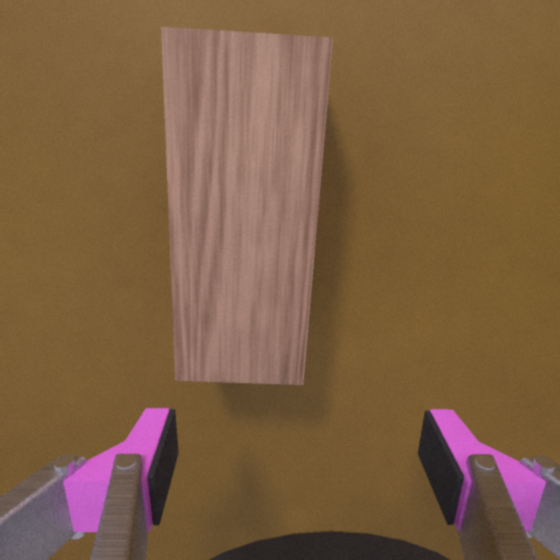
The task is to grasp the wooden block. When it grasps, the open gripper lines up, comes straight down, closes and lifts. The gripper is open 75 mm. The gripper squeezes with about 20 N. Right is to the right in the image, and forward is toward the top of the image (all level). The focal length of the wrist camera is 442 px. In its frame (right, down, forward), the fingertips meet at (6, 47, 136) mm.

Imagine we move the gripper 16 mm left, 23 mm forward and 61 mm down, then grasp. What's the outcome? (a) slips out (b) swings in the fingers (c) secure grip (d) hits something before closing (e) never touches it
c
